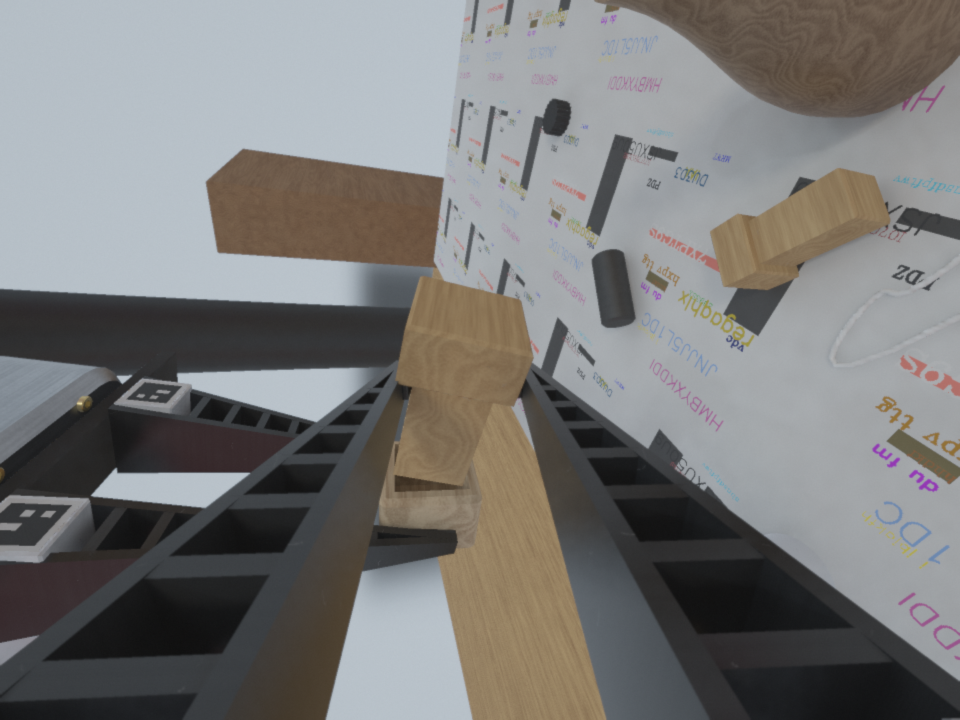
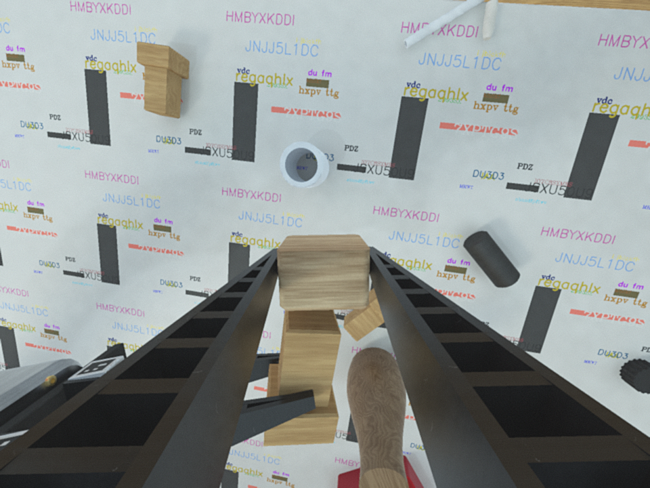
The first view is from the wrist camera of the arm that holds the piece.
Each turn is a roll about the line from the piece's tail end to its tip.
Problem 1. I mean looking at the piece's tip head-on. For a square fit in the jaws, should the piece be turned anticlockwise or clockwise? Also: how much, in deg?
Clockwise, 1.8°

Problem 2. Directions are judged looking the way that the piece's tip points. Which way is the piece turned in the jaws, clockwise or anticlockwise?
Clockwise

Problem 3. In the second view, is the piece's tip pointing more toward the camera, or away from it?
Toward
